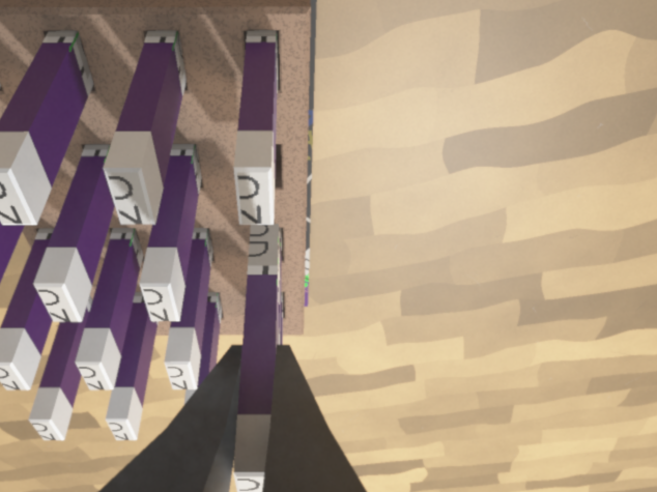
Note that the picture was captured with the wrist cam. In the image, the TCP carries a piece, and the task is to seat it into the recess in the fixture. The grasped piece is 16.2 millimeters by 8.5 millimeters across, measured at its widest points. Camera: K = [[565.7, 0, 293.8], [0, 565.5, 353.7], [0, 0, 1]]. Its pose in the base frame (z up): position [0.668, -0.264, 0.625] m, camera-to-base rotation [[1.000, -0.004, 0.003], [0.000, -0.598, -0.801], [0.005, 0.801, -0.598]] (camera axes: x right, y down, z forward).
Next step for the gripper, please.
It's lined up and straight, so guide it straight in.

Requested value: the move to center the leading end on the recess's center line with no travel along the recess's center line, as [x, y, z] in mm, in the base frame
[-0.5, -0.3, 0.0]

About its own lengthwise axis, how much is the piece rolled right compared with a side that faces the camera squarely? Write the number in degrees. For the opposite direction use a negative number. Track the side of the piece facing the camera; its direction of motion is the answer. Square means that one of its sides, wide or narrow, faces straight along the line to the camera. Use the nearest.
-4

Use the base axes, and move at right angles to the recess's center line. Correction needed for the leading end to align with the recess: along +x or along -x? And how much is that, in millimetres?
-x, 0.5 mm

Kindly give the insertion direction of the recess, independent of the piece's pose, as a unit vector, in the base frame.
[0.00, 0.00, -1.00]

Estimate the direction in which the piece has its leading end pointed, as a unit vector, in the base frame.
[0.00, 0.00, -1.00]

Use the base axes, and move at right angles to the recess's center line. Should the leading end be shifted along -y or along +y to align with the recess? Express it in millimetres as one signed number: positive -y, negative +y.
0.3

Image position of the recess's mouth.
x=267, y=167

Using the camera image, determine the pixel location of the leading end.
x=265, y=242

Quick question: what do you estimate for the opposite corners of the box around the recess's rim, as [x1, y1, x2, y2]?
[251, 144, 282, 188]

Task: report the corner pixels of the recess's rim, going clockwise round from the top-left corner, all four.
x=251, y=144, x=281, y=144, x=282, y=188, x=254, y=188

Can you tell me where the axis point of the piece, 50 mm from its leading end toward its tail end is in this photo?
x=260, y=373

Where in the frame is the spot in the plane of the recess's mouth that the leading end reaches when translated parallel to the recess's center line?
x=268, y=166
